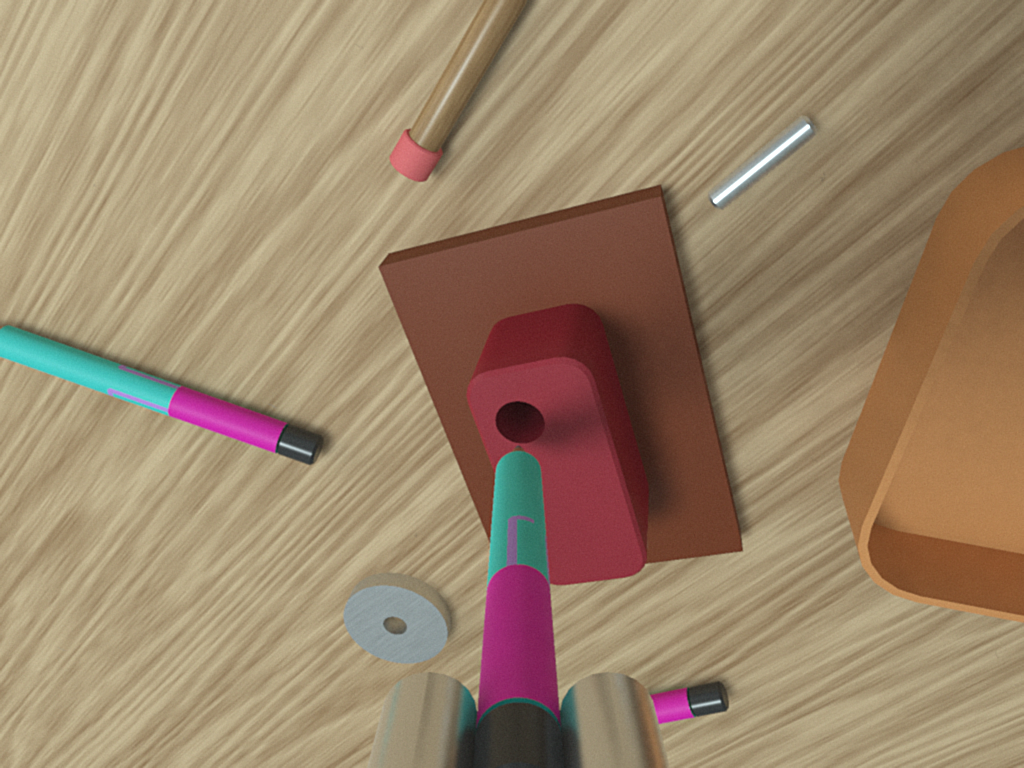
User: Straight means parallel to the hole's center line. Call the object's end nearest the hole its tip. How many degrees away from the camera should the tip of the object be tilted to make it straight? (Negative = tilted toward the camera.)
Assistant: -18°
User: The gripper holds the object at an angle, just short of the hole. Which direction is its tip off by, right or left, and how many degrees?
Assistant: Left, 5 degrees
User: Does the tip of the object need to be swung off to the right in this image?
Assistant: Yes.
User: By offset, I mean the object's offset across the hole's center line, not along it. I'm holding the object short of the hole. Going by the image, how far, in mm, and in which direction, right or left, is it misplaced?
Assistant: 1.3 mm, right
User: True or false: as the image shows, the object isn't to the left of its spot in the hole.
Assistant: True
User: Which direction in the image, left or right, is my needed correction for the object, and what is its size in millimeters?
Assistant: Left, 1.3 mm
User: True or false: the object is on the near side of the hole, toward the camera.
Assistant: False
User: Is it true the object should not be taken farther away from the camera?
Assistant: Yes
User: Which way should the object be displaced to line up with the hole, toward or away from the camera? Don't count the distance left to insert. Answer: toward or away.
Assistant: toward
